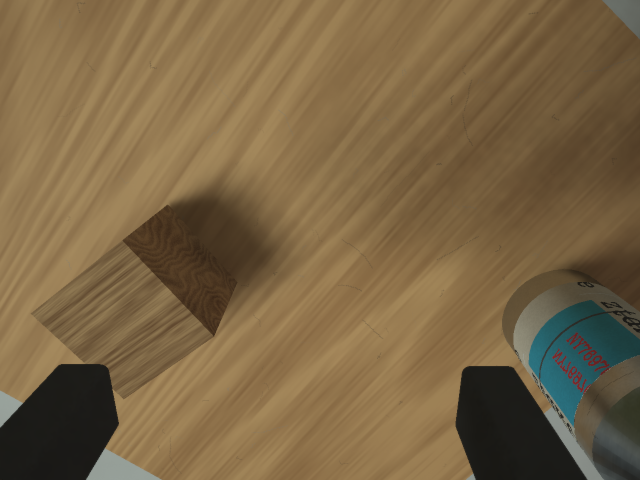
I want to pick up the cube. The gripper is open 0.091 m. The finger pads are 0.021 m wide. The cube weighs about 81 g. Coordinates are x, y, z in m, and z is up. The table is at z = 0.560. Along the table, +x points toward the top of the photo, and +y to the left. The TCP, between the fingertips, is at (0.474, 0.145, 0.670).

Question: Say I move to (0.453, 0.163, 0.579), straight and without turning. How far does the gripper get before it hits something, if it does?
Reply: About 0.062 m

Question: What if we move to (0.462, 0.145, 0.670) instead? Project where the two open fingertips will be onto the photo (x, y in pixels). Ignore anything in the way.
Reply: (121, 434) and (453, 436)

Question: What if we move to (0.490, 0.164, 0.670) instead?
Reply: (30, 344) and (389, 345)

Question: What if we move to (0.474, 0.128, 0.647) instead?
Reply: (199, 349) and (491, 350)

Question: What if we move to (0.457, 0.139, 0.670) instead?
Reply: (145, 448) and (473, 450)

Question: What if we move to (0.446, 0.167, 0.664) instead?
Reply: (64, 458) and (368, 460)

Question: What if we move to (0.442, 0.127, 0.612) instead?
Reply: (232, 367) and (454, 368)
